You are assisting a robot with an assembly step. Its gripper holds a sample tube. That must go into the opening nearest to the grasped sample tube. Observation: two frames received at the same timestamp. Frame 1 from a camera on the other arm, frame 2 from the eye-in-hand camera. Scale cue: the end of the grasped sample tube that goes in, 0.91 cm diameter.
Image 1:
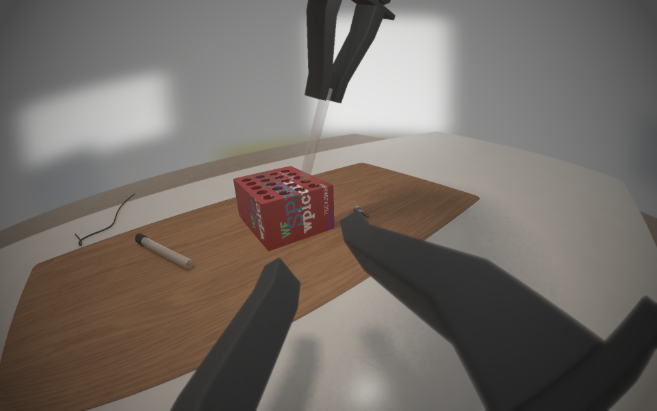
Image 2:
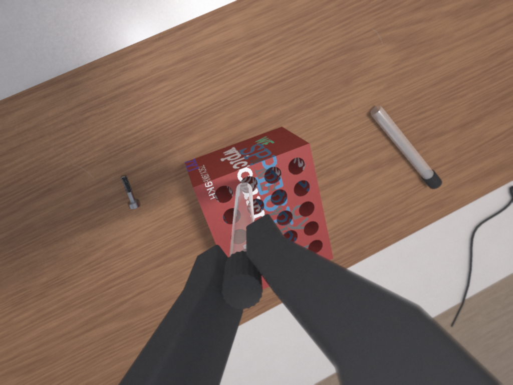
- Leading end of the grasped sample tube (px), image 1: (304, 179)
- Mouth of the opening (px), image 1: (299, 189)
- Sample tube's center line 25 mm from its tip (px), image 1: (310, 153)
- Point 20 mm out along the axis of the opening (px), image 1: (297, 168)
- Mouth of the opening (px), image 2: (248, 184)
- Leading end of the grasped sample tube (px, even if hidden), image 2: (244, 189)
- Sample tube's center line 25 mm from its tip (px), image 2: (243, 204)
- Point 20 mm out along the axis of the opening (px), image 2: (258, 198)
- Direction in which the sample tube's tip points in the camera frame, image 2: [-0.03, -0.30, 0.95]
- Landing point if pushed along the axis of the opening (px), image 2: (240, 184)
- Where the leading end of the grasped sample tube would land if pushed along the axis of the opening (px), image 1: (305, 188)

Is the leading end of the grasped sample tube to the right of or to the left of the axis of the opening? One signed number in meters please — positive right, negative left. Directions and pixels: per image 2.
-0.0051

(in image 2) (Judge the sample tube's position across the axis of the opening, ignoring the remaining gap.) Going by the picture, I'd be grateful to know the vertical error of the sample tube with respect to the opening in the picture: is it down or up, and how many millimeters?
Up, 1.1 mm

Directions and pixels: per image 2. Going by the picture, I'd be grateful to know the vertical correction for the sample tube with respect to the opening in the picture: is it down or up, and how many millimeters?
Down, 1.1 mm

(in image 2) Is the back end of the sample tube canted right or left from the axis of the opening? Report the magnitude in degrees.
15° left

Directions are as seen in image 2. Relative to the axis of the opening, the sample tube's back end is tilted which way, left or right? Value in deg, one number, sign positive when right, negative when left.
-15

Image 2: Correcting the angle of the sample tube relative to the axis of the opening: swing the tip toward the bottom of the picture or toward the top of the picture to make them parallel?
Up

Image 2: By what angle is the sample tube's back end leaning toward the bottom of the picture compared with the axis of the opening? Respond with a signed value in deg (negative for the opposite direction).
-6

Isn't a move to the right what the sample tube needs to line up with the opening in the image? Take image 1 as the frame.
No

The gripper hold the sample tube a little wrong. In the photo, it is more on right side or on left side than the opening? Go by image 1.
Right side
